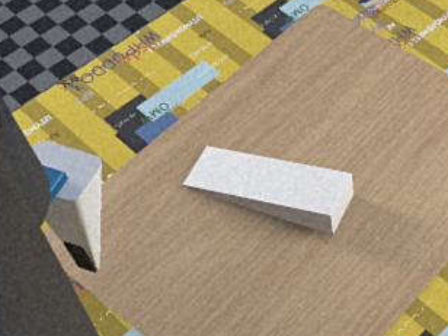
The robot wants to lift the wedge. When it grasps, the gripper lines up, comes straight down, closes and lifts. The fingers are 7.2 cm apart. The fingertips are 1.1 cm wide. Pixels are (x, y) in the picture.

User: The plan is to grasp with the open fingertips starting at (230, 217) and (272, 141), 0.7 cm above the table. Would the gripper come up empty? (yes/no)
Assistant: no
